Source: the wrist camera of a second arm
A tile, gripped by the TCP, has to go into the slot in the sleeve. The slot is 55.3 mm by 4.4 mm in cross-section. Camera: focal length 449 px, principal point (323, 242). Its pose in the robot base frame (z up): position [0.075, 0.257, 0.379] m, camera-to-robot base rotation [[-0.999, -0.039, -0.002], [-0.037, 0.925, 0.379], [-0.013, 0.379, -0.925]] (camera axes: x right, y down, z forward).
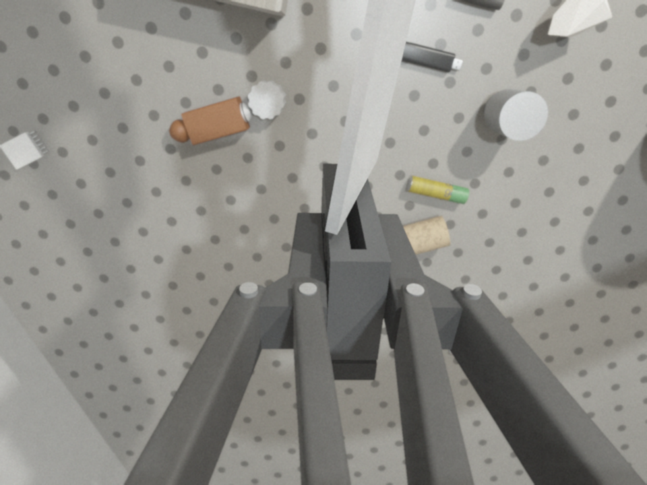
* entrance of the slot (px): (350, 203)
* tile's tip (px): (354, 191)
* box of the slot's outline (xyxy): [338, 169, 366, 249]
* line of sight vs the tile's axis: 62°
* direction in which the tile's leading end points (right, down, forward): [-0.15, 0.80, 0.58]
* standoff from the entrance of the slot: 3.1 mm
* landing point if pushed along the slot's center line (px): (354, 199)
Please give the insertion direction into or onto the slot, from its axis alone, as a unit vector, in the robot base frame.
[0.00, 0.99, -0.17]
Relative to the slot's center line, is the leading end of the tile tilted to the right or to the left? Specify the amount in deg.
7° left
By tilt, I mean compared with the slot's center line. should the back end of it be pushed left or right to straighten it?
left
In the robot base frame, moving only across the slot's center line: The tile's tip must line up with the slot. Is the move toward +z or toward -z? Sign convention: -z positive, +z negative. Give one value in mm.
-2.6
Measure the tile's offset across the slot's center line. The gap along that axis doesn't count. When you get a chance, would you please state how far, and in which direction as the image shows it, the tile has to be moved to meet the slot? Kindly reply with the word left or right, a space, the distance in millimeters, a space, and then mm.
left 1.1 mm
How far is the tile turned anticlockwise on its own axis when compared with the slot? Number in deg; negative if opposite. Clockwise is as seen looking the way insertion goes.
-19
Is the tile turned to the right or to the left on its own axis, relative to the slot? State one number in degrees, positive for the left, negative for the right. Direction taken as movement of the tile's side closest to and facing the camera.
19
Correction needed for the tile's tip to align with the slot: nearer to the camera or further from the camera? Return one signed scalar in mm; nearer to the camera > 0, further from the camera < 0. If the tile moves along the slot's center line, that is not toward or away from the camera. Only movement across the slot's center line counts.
2.7
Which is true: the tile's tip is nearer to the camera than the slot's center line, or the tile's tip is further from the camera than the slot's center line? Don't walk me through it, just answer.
further
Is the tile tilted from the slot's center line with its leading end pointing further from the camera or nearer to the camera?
further
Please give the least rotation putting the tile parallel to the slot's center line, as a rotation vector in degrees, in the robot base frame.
[4, 1, 7]
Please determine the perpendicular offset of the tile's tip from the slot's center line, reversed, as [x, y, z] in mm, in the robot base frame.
[1.3, 0.4, 2.6]
